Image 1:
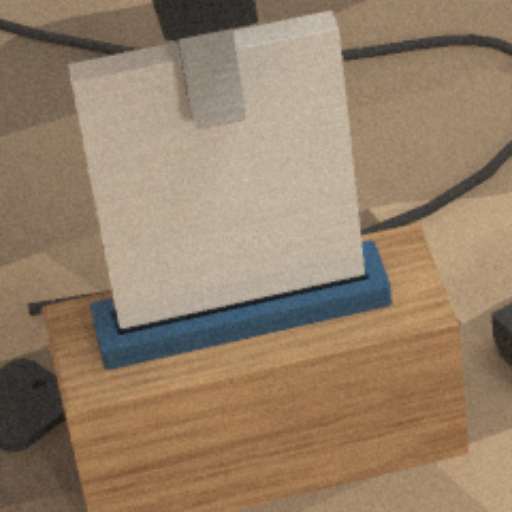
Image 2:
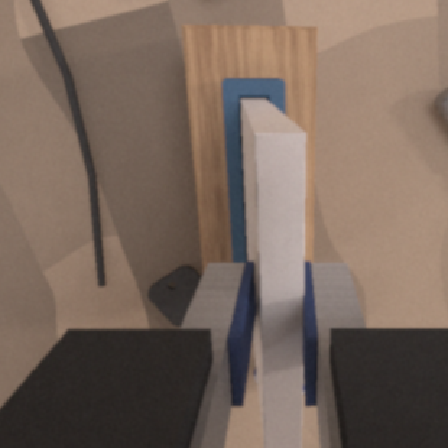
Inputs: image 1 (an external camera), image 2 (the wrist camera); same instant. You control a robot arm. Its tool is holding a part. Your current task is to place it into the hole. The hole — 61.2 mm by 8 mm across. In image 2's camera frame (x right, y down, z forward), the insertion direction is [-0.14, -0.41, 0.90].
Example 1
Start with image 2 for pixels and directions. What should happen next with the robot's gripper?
It's lined up and straight, so slide it straight in.
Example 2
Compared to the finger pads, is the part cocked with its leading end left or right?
left
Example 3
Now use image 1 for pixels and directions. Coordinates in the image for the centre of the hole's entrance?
[240, 294]
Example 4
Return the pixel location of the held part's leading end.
[241, 292]
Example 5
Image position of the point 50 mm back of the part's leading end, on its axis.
[217, 135]
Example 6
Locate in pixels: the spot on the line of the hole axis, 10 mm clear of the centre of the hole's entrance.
[235, 264]
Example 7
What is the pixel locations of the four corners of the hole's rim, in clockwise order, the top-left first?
[112, 311], [359, 256], [367, 277], [118, 333]
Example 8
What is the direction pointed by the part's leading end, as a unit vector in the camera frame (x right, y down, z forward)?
[0.02, 0.73, 0.68]
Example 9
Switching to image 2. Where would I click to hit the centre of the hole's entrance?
[257, 202]
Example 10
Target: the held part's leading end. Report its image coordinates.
[256, 201]
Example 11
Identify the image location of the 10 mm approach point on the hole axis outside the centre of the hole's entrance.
[259, 211]
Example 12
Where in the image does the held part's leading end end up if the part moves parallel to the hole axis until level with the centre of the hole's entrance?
[256, 201]
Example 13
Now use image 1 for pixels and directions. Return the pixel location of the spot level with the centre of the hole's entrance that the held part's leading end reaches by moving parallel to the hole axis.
[241, 293]
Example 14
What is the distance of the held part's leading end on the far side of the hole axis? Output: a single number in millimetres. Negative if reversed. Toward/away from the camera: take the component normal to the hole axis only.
0.4
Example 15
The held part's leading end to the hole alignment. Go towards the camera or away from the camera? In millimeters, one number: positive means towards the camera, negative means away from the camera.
0.4
